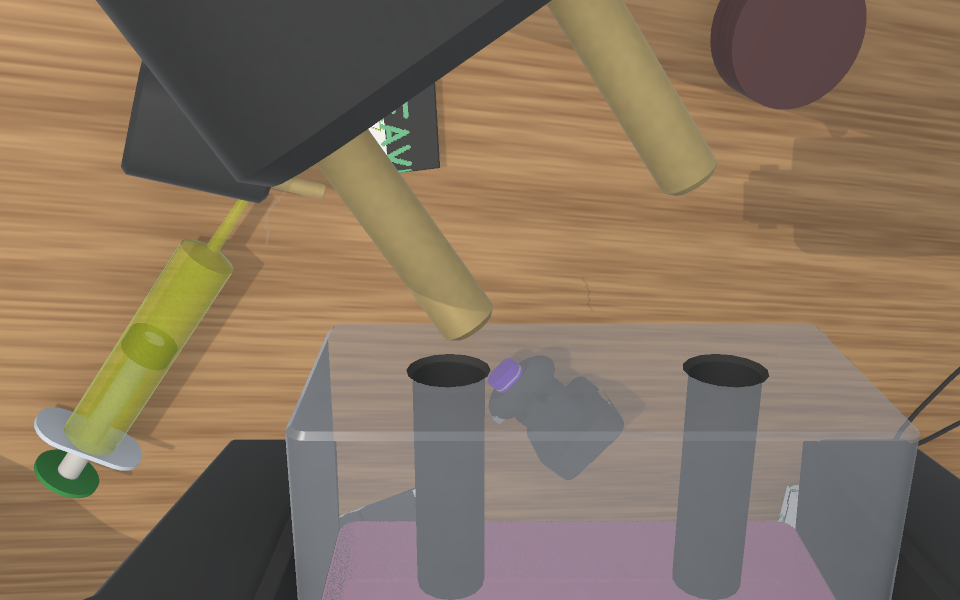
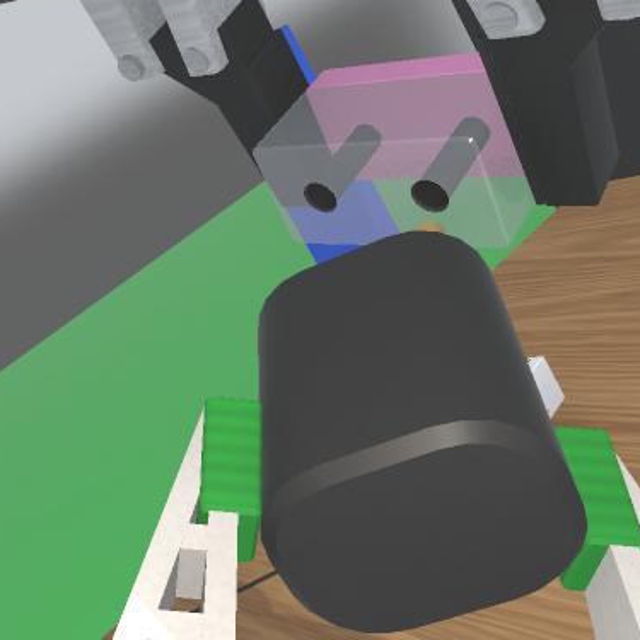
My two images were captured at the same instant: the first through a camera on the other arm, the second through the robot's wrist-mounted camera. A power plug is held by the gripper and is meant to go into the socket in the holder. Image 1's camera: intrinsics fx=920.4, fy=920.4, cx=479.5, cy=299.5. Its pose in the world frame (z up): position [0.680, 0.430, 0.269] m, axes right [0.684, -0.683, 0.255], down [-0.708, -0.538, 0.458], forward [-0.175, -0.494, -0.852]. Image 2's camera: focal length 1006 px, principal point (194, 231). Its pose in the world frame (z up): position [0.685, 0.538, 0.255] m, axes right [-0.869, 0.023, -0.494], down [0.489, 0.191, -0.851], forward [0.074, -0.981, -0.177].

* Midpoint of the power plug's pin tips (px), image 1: (580, 255)
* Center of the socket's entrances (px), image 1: (587, 369)
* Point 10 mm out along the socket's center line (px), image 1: (592, 228)
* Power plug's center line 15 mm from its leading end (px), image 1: (464, 80)
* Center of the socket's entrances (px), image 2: (372, 197)
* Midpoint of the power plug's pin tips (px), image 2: (367, 256)
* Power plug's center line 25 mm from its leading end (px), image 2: (387, 359)
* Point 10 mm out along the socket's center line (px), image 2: (342, 238)
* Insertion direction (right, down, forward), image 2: [0.54, -0.62, 0.57]
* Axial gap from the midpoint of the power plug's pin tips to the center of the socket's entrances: 6.4 mm
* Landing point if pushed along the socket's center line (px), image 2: (386, 229)
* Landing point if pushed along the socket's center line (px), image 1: (577, 337)
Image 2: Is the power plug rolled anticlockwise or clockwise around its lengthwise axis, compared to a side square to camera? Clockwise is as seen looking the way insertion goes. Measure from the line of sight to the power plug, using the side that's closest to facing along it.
Anticlockwise
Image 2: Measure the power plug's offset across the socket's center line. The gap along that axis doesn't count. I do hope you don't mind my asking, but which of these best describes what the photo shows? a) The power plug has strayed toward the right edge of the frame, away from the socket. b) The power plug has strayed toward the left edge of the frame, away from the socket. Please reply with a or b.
a
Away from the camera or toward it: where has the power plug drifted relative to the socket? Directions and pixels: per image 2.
Away from it
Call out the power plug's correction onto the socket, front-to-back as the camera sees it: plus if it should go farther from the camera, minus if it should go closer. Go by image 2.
-4.2 mm
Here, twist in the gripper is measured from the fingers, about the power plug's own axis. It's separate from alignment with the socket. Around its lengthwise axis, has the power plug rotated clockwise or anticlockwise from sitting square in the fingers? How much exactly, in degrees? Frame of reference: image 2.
Anticlockwise, 31.3 deg
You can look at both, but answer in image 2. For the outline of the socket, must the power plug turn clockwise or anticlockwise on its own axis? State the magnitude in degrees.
Clockwise, 3.6 deg
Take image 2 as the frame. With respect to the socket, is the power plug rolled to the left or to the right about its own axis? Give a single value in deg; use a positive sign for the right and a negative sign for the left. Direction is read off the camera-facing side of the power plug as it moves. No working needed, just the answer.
-3.6
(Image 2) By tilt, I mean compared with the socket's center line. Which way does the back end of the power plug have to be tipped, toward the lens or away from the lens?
Away from the lens
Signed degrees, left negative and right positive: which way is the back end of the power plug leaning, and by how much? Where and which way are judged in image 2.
+21.7°
